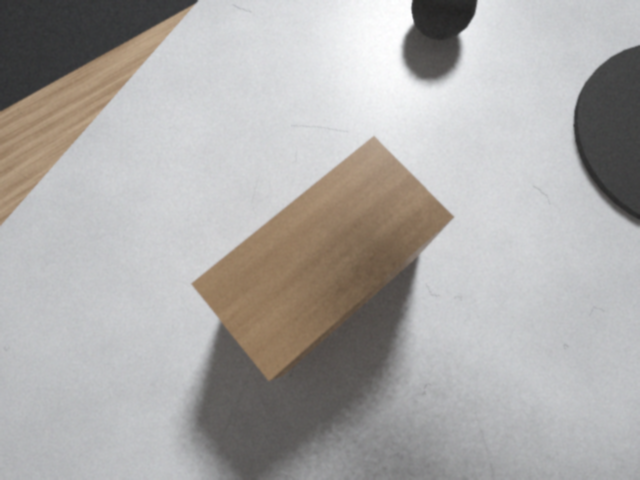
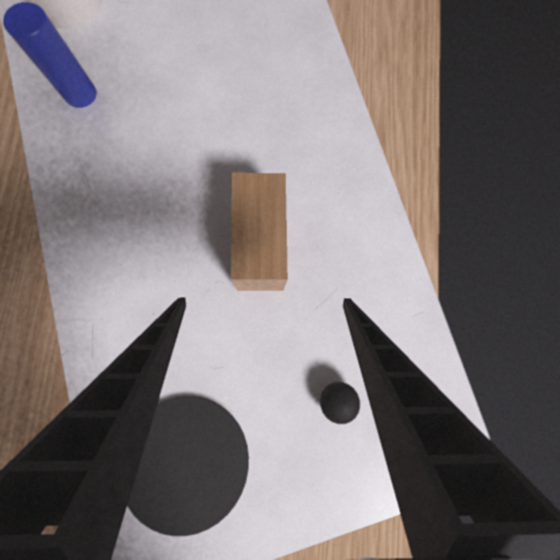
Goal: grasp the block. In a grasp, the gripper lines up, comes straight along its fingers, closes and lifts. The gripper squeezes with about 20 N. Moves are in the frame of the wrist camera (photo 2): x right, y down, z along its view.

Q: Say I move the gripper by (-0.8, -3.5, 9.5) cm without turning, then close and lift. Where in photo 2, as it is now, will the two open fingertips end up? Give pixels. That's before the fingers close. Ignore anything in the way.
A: (211, 246) and (307, 247)

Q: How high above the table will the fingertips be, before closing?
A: 4.6 cm

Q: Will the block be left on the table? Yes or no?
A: No

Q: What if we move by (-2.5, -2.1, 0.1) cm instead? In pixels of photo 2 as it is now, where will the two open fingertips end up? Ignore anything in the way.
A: (132, 255) and (289, 256)

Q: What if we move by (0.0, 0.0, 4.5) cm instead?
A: (207, 296) and (328, 297)

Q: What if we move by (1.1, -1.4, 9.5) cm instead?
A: (237, 274) and (333, 274)

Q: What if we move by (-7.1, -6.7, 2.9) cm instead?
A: (68, 173) and (202, 176)
